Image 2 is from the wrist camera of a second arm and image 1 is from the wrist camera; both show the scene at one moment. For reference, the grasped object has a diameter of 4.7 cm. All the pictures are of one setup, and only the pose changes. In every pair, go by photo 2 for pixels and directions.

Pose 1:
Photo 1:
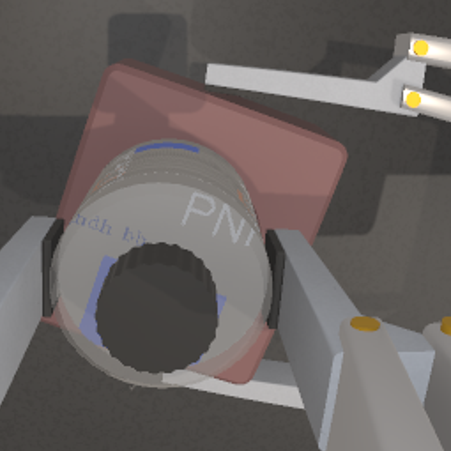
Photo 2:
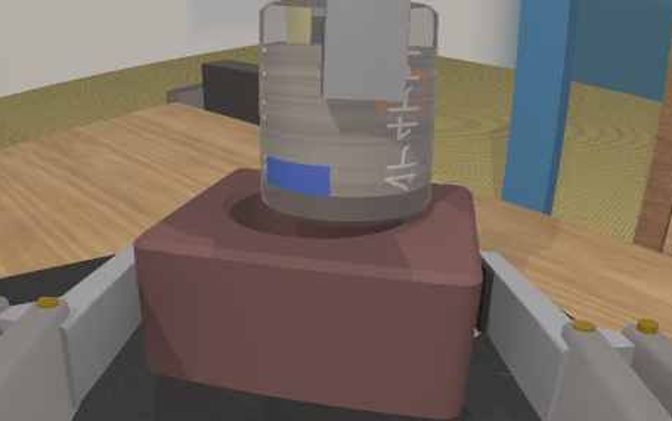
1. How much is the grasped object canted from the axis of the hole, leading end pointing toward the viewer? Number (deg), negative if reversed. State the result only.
+1
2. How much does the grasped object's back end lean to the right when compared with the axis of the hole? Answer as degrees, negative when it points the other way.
-1
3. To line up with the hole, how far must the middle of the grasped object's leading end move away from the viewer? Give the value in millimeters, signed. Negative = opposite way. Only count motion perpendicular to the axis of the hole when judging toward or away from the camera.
-1
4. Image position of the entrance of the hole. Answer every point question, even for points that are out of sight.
(318, 203)

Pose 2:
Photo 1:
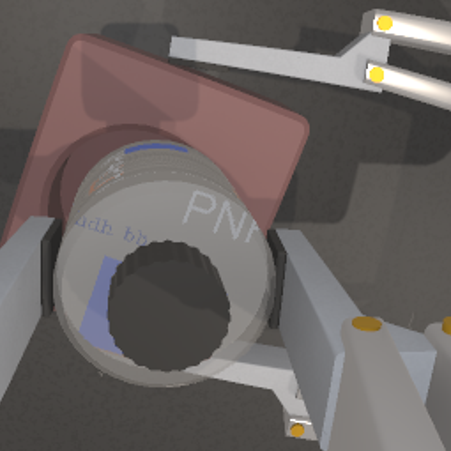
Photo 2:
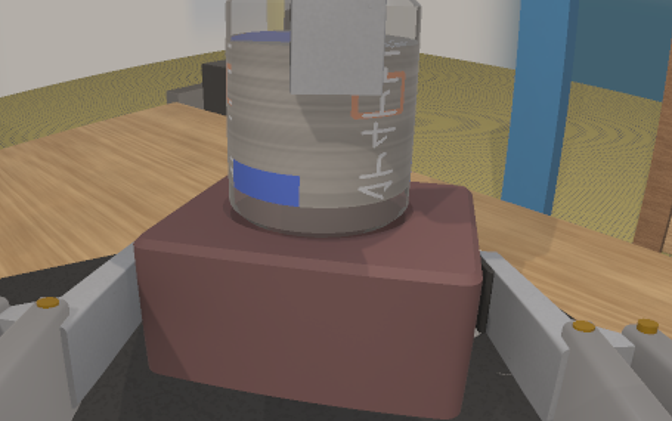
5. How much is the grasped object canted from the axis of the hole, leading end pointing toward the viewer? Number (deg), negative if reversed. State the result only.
-4
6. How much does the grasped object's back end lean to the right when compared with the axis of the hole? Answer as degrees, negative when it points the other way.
0
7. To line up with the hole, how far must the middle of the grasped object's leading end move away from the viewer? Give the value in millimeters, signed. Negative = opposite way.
+7
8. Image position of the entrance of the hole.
(318, 203)

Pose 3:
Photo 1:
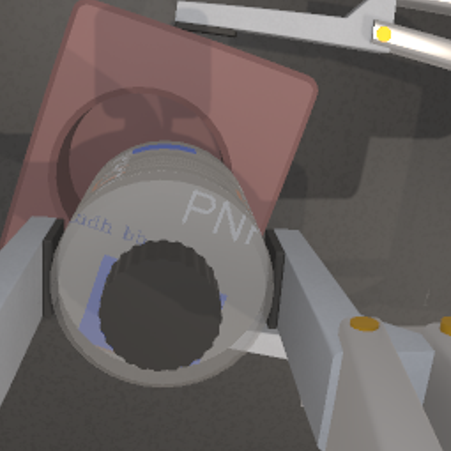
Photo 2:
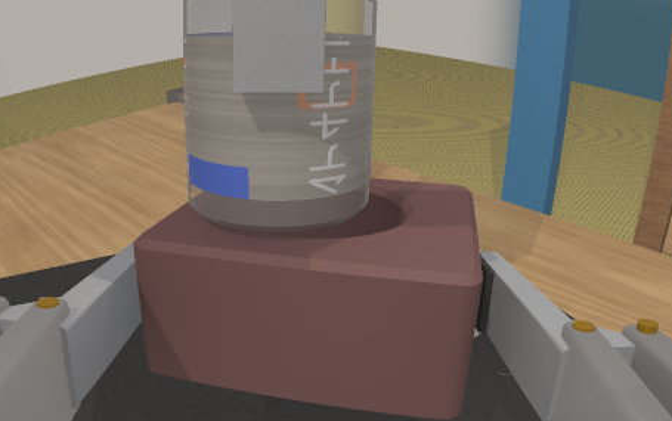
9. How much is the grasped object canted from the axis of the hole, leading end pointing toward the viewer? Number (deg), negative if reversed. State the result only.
-1
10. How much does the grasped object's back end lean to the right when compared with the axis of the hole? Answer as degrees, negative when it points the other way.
0
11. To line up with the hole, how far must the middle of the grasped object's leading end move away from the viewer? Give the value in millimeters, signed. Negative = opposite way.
+8
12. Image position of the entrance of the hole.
(318, 203)

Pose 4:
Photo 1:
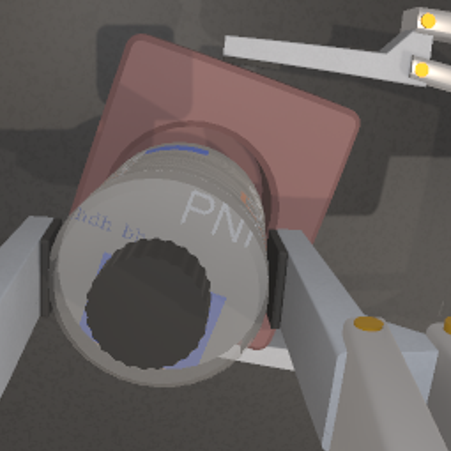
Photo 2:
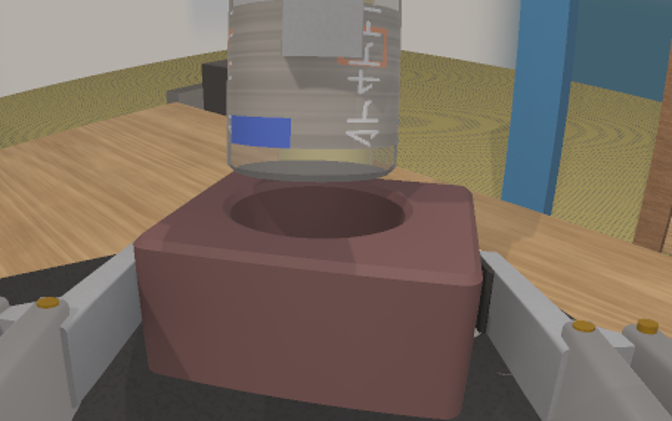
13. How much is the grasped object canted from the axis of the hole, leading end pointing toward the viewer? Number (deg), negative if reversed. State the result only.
+6
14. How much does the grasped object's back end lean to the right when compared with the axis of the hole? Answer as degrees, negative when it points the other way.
0
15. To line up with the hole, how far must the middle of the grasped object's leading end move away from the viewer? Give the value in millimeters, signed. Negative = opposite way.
-3
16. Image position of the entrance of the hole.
(318, 203)

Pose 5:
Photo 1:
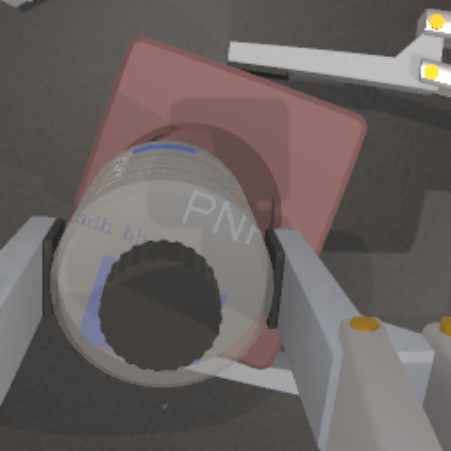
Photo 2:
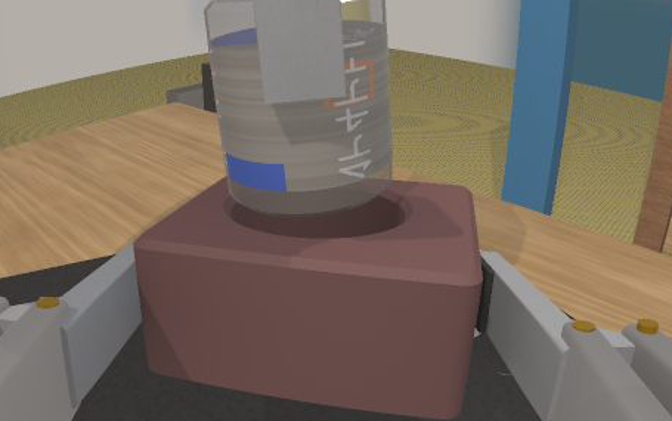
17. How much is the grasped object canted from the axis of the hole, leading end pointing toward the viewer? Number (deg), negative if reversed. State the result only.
-8
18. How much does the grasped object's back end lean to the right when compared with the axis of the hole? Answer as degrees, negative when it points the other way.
-6
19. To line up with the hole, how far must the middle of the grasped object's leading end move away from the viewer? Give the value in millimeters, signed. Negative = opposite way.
-6
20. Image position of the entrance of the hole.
(318, 203)
